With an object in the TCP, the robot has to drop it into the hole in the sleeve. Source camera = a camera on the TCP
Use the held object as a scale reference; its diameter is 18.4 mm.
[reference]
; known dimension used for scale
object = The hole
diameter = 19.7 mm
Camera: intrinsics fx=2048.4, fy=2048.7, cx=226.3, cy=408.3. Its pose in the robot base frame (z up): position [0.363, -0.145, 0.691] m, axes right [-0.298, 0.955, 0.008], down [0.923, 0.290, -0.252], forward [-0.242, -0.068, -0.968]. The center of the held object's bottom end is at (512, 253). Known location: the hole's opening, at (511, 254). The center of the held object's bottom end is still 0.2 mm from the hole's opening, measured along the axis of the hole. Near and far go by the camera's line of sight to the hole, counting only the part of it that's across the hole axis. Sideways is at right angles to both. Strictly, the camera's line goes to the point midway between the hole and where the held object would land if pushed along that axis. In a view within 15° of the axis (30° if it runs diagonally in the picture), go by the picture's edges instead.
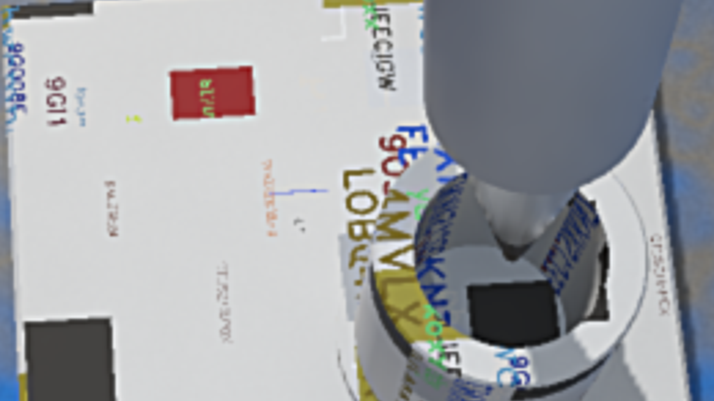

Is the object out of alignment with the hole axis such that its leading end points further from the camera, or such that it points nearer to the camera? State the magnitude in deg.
further, 2.6°
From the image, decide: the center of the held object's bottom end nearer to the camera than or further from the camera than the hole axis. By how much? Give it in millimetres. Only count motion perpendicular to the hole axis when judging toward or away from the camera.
0.0 mm
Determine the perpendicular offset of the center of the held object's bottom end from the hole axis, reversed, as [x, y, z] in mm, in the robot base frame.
[0.0, -0.1, 0.0]
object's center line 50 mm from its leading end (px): (543, 45)
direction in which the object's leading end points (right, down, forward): [0.09, 0.24, 0.97]
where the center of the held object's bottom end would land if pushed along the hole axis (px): (512, 253)
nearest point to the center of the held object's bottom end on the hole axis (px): (511, 253)
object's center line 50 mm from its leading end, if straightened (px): (606, 39)
